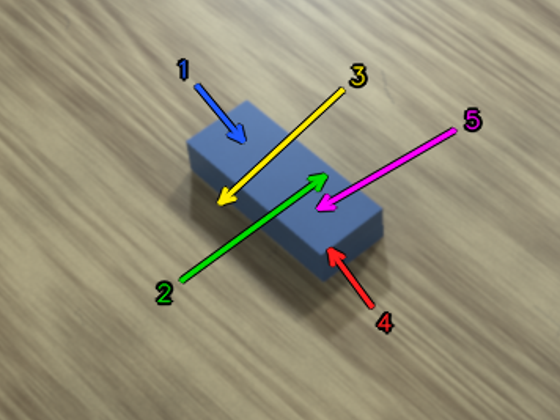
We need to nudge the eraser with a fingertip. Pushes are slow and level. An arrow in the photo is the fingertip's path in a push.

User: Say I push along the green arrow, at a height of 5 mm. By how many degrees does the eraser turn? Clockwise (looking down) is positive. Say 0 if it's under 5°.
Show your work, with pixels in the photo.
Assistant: The push goes from (182, 280) to (324, 176).
In the photo, it goes mostly right.
The center of mass is at (284, 188).
The push's line passes below the center of mass.
Pushing right, below the center of mass, turns it counterclockwise.
Answer: -37
